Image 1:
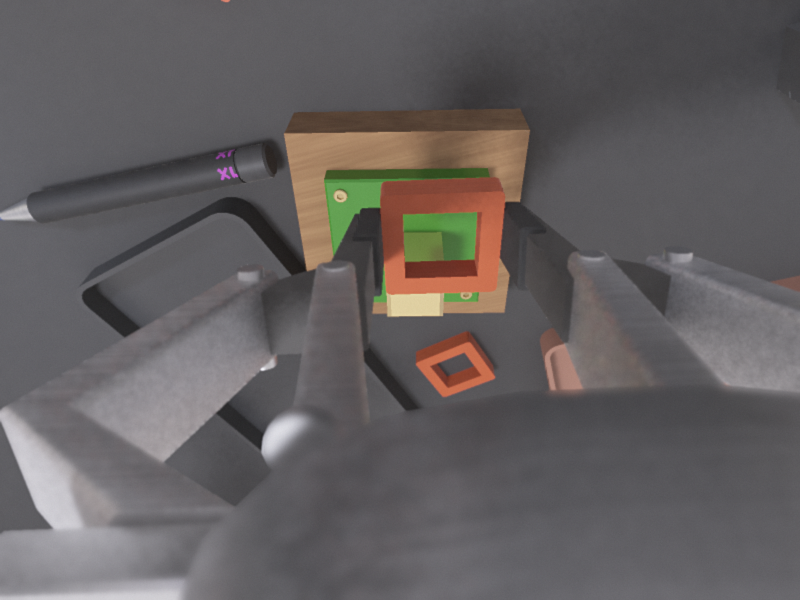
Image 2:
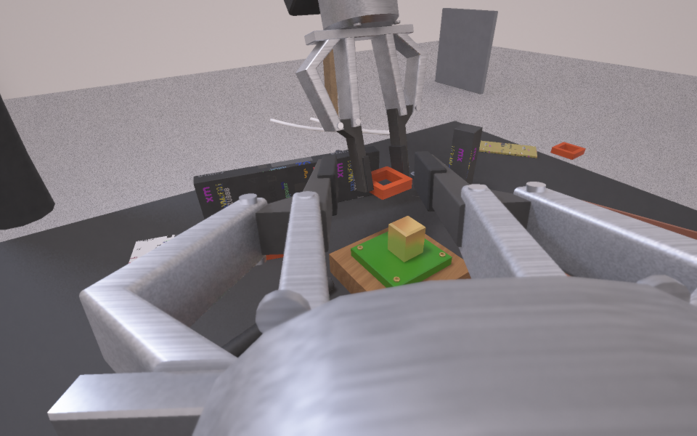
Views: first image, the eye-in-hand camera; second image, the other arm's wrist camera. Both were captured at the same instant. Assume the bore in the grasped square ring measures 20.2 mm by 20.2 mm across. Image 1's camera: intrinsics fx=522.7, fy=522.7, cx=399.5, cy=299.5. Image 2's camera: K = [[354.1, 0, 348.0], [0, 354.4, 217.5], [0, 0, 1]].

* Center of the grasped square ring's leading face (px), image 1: (439,230)
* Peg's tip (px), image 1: (415,297)
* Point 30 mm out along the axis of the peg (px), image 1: (416,360)
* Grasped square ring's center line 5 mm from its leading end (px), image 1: (441,240)
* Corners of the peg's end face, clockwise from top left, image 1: (389,277), (440,277), (439,315), (391,315)
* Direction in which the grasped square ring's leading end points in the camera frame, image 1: [0.00, -0.62, 0.78]
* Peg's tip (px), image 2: (407,224)
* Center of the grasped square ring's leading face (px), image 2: (384,186)
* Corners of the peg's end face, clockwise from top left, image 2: (391,222), (407,215), (423,225), (406,233)
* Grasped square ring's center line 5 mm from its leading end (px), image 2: (384,181)
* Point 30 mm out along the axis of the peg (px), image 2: (409,189)
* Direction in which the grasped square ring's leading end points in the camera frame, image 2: [0.03, 0.84, 0.54]
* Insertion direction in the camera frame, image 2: [0.03, 0.83, 0.56]
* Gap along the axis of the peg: 14.2 mm
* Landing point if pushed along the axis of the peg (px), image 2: (384,201)
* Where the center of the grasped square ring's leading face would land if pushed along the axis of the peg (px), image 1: (437,205)
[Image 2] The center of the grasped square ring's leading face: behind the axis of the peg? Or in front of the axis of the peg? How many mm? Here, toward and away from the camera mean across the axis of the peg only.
31.0 mm behind
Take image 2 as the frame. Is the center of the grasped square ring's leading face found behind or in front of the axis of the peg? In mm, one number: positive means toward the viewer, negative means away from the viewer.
-31.0
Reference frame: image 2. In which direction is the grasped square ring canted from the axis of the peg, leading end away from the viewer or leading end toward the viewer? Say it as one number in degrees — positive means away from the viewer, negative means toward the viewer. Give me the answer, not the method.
-1.5
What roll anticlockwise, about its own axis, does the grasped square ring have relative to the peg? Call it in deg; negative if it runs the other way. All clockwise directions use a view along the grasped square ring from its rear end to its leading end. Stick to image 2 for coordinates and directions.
1.0
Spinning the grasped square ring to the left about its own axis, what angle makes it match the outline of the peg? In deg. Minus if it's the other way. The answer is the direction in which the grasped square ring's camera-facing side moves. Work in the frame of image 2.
1.0
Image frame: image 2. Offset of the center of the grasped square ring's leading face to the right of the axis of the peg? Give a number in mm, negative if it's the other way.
-18.9
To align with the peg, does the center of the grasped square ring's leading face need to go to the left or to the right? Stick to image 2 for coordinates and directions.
Right
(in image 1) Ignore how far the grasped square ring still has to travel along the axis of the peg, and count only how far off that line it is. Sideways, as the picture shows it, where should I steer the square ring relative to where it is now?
Further left
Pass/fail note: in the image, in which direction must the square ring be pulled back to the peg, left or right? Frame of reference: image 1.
Left
